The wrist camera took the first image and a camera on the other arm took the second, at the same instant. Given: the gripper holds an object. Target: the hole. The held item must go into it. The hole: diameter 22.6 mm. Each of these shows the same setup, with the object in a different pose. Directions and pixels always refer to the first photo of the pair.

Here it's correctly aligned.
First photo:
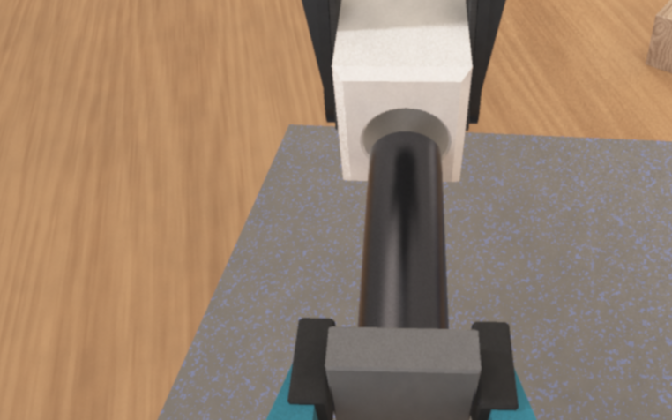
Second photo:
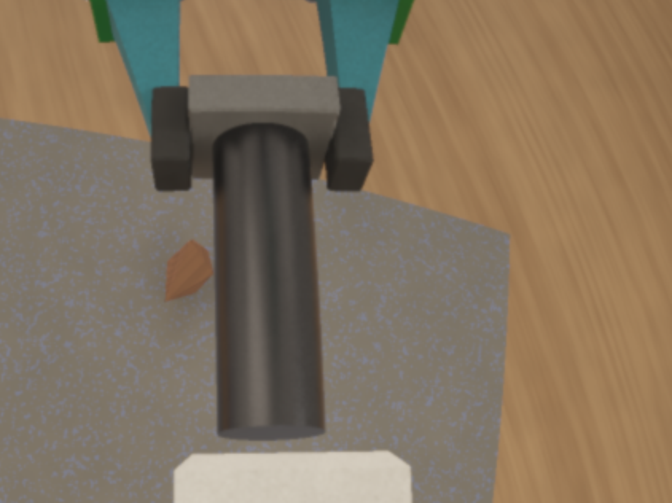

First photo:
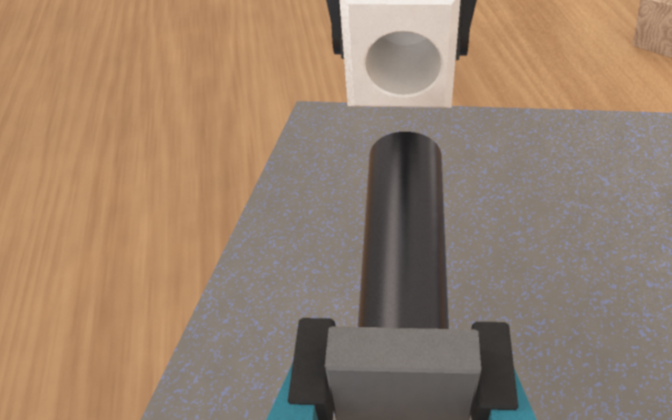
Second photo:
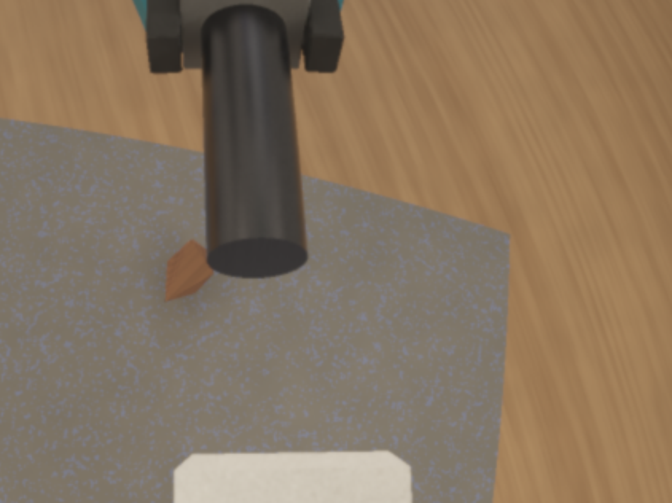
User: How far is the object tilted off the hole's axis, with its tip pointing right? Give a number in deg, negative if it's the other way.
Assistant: -1
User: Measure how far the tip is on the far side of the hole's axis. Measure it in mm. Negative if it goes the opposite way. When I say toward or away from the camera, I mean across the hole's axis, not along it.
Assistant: 1
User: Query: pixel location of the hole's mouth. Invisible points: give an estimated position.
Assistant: (403, 65)
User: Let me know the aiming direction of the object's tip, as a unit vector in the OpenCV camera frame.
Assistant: [0.03, -0.75, 0.67]
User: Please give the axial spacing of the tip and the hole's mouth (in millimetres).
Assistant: 38 mm

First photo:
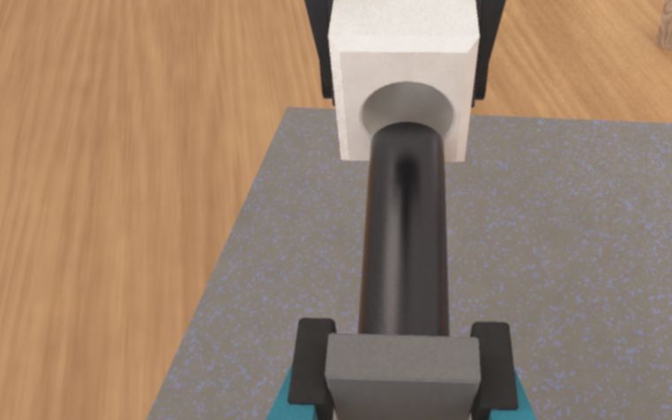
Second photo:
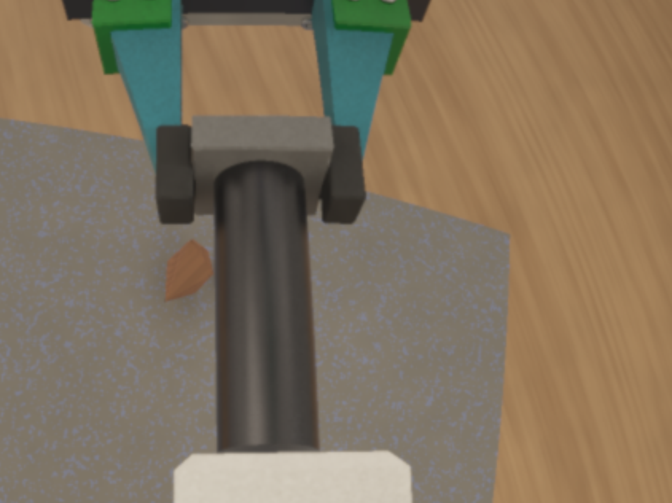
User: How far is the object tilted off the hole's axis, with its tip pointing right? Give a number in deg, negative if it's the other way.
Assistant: 0
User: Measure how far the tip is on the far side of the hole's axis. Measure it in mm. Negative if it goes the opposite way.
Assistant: 7
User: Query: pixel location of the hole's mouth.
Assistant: (407, 119)
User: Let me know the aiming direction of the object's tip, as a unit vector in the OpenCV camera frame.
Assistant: [0.04, -0.80, 0.60]
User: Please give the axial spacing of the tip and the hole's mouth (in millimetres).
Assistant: 3 mm
